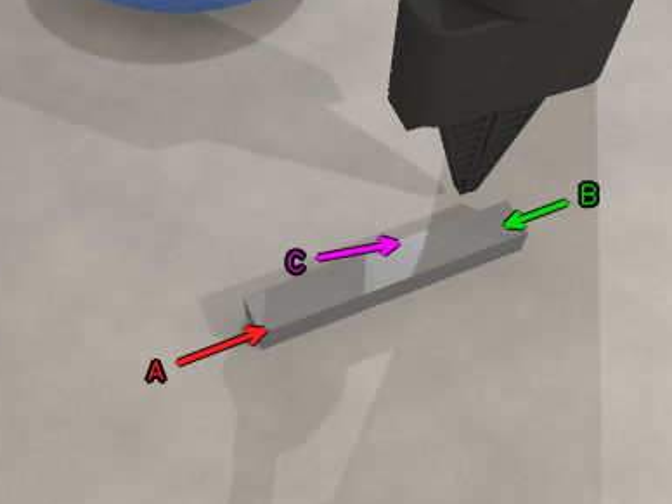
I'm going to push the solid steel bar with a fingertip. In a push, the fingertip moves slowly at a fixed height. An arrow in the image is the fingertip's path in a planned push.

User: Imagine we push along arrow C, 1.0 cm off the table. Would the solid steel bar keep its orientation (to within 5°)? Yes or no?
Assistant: Yes
